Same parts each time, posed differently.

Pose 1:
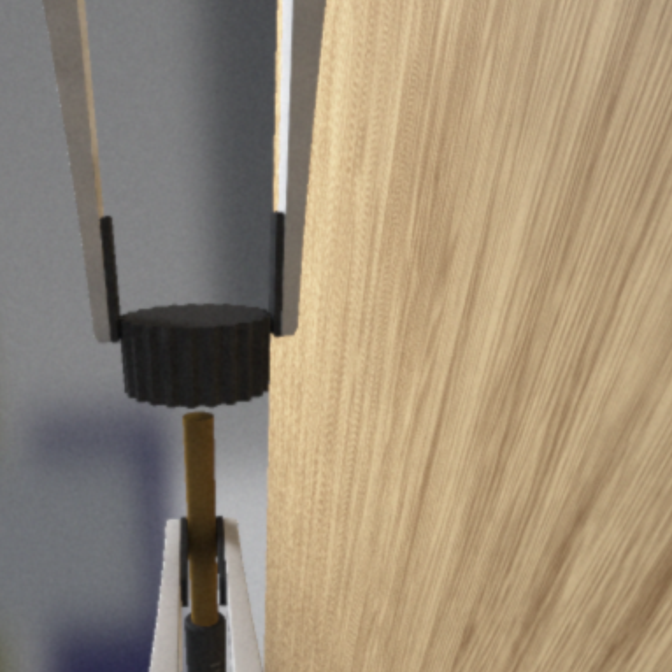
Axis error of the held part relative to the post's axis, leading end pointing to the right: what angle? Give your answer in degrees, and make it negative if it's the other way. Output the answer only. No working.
0

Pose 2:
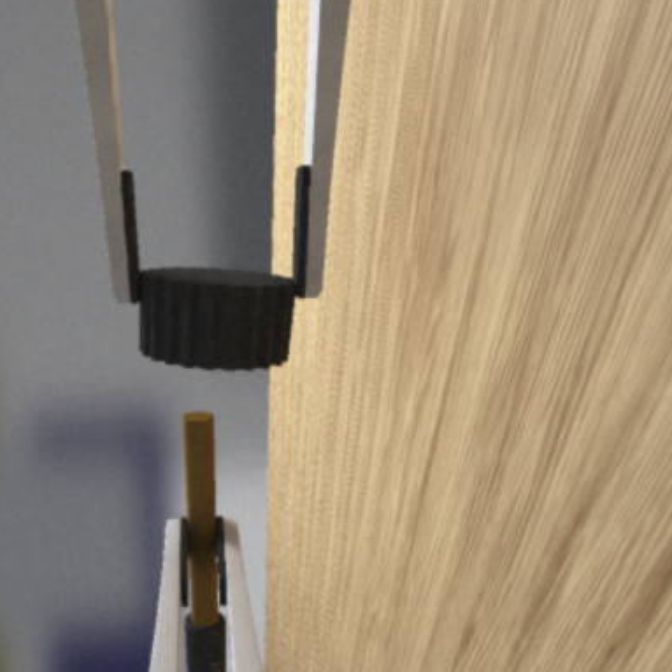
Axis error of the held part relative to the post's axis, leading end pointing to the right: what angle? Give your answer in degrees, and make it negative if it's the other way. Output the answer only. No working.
-5

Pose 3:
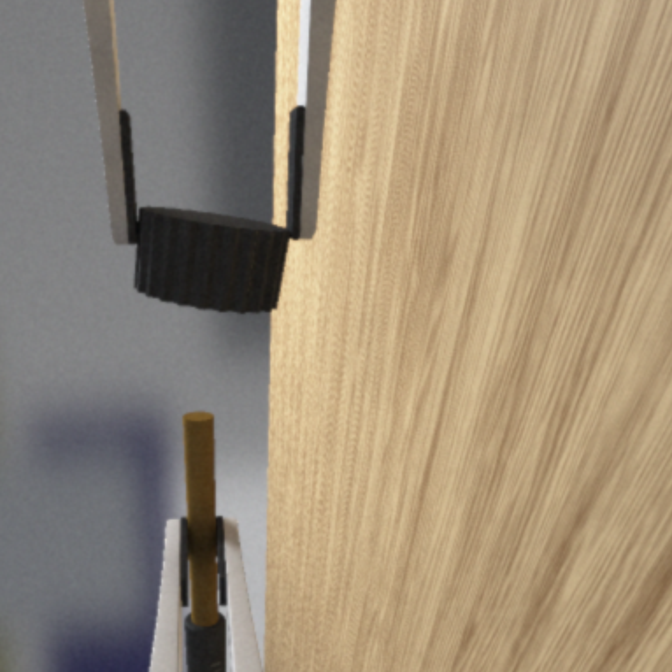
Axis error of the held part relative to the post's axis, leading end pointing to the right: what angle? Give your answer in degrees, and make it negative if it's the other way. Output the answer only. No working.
-9

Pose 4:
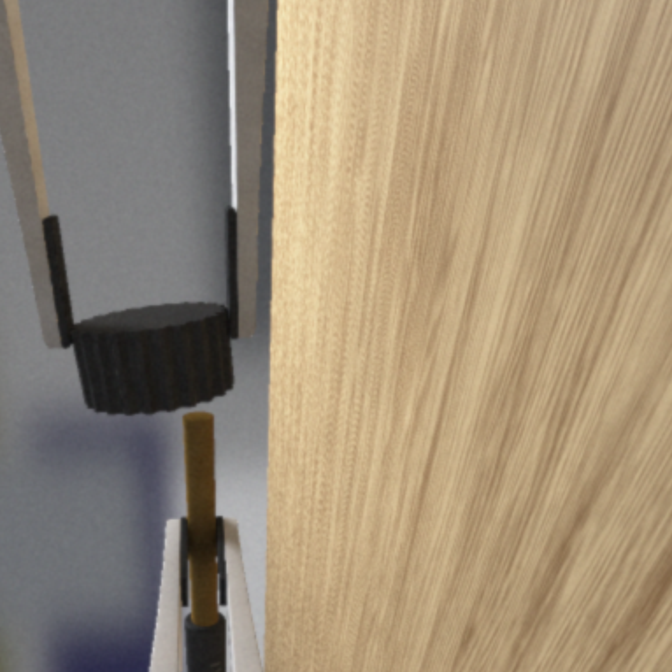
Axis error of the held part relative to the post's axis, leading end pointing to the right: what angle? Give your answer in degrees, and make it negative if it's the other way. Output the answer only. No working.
5

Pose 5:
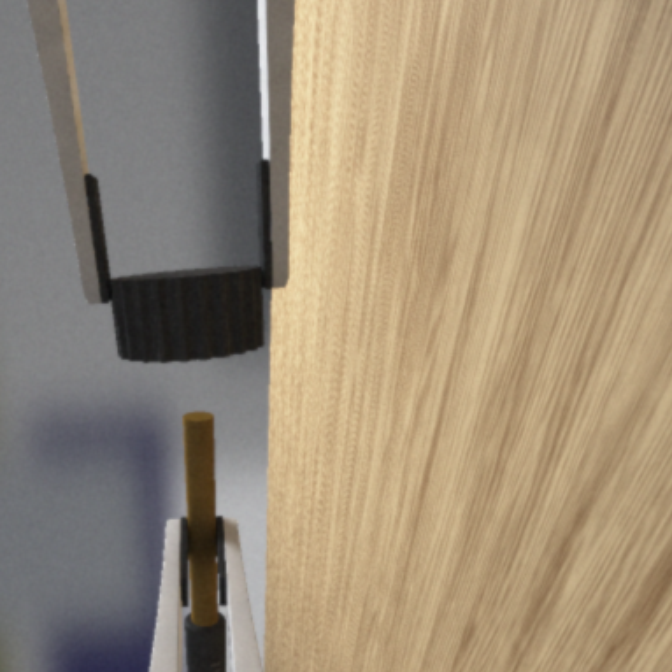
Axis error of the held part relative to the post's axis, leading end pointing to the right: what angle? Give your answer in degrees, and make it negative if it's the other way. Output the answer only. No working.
3

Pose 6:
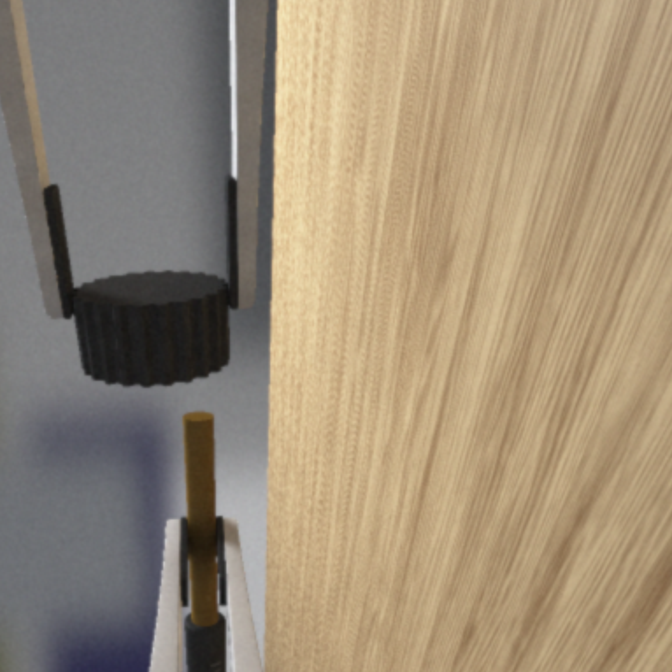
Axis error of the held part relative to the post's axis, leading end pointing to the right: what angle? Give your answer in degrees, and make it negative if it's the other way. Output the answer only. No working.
1

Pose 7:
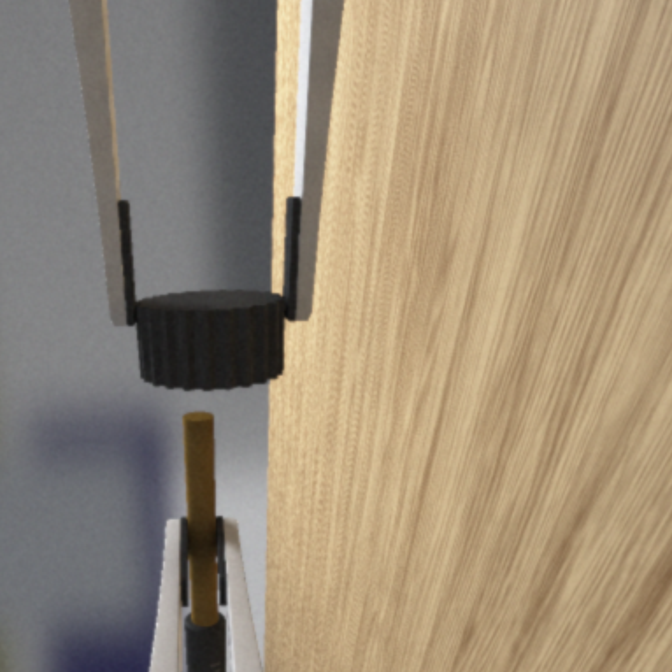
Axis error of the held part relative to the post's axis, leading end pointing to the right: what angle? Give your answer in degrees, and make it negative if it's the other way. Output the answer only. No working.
1
